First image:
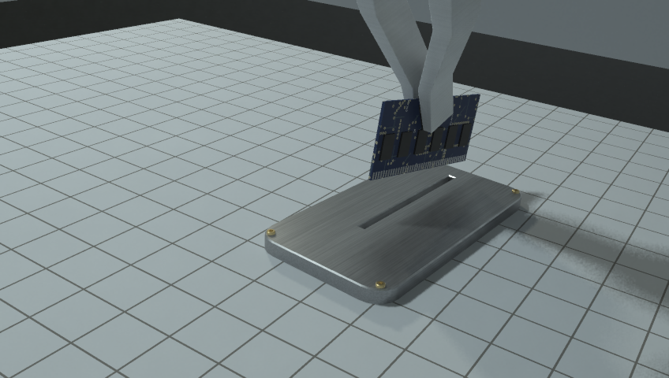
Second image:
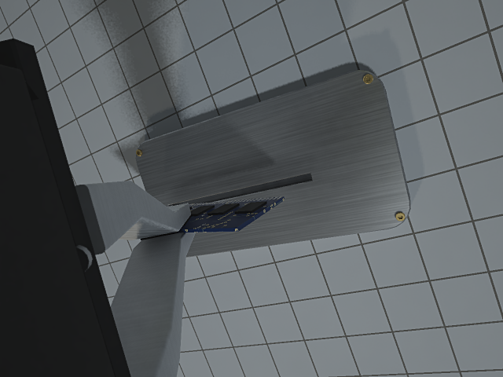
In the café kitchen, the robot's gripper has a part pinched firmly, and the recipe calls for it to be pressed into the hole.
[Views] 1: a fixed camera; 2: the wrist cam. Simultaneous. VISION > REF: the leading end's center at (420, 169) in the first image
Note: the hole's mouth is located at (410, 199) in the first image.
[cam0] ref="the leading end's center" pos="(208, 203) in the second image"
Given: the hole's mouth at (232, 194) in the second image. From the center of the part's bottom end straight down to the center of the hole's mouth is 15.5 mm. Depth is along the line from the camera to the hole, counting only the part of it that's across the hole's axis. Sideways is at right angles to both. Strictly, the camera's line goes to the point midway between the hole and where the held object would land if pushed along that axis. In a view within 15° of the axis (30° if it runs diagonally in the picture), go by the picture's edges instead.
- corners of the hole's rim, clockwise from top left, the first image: (358, 225), (448, 175), (454, 177), (364, 228)
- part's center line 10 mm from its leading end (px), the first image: (424, 151)
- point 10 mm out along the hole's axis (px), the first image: (412, 182)
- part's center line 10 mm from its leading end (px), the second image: (196, 210)
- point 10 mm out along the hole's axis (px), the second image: (224, 199)
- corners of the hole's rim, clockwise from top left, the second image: (168, 205), (309, 173), (311, 180), (170, 211)
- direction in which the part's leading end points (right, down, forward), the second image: [0.50, -0.26, 0.83]
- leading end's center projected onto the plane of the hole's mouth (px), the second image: (222, 196)
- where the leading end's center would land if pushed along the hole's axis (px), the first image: (417, 196)
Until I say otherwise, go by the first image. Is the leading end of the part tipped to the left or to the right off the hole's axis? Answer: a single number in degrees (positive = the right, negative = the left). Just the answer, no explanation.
-4
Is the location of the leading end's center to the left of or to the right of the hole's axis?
right
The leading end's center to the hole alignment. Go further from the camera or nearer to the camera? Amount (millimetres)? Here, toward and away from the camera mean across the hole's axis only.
5.4 mm nearer
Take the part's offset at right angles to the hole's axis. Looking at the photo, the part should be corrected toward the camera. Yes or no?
Yes
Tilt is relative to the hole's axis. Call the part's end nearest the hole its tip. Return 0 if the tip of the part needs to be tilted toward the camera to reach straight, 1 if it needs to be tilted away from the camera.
1
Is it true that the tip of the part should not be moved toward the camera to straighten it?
Yes
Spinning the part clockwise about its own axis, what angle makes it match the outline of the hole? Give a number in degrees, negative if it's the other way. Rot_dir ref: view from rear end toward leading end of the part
-5
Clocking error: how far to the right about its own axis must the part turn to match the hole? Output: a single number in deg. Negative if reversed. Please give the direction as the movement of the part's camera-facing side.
5
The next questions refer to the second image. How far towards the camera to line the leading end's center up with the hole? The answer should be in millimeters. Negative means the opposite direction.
6.1
